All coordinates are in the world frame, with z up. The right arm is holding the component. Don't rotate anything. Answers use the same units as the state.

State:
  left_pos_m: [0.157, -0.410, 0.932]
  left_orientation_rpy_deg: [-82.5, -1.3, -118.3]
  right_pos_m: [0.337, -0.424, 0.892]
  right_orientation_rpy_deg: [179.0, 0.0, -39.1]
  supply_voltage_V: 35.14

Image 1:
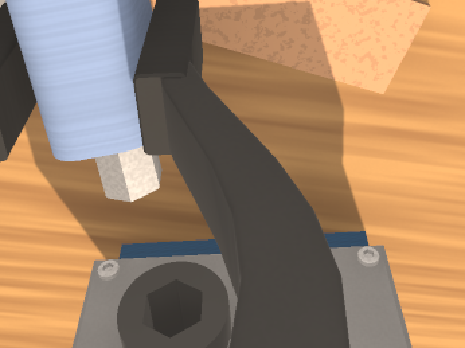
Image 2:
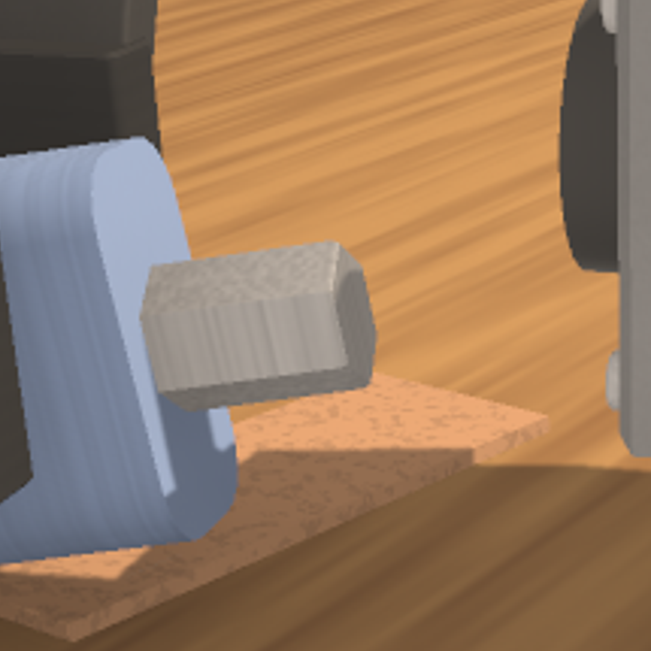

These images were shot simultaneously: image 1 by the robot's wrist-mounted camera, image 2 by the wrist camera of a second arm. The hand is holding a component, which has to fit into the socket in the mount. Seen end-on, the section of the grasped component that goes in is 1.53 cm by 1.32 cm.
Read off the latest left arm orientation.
[-82.5, -1.3, -118.3]
